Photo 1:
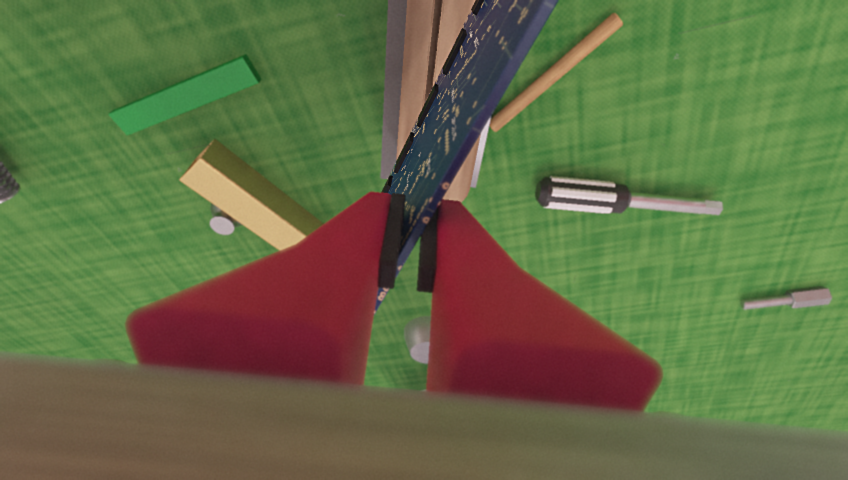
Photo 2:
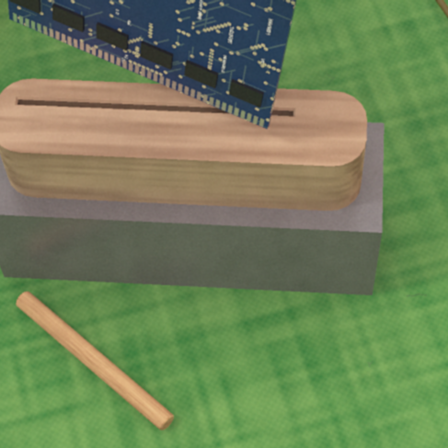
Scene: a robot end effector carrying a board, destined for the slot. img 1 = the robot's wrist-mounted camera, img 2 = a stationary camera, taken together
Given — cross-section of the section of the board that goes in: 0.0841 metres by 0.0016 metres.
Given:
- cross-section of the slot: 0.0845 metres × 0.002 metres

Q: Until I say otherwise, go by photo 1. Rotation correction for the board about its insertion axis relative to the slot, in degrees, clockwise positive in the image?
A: -20
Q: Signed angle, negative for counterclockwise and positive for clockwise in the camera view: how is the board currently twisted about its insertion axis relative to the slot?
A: 20°
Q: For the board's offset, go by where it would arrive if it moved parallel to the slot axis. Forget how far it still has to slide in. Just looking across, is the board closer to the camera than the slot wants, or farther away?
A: farther away
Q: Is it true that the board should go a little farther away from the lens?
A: No
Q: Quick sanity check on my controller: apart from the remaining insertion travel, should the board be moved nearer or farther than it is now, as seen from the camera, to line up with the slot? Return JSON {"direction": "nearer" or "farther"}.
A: {"direction": "nearer"}
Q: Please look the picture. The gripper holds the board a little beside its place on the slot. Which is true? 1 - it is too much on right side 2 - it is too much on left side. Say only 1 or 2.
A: 2
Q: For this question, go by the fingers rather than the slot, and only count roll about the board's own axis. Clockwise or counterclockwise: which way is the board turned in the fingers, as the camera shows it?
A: clockwise
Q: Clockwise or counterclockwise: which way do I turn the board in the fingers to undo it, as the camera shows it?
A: counterclockwise
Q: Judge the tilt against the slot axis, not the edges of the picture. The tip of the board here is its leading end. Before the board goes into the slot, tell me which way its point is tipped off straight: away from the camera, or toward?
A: Away
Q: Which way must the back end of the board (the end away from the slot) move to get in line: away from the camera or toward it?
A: Away from the camera
